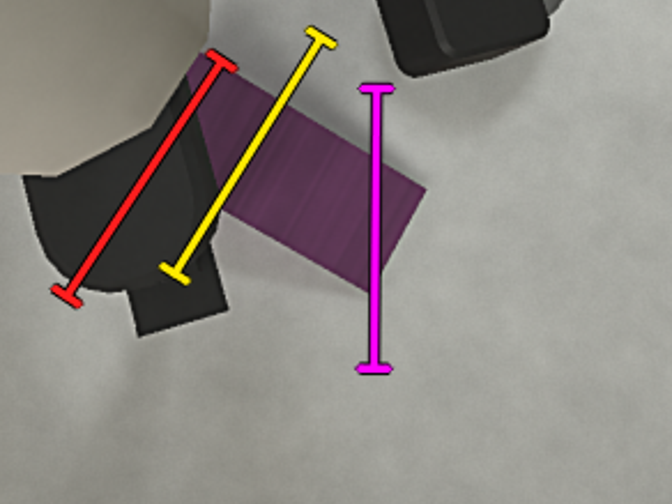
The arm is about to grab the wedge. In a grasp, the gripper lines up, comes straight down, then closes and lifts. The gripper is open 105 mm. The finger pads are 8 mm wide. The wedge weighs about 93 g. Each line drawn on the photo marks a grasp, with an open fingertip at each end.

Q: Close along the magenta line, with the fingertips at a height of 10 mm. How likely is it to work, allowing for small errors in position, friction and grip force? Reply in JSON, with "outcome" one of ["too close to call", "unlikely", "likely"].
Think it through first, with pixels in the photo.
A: Open fingertips: (374, 368) and (376, 88)
Way in: clear.
The fingers overlap it by 3 mm from their tips.
They only catch its edge, so the first finger pushes it aside.
Answer: {"outcome": "unlikely"}
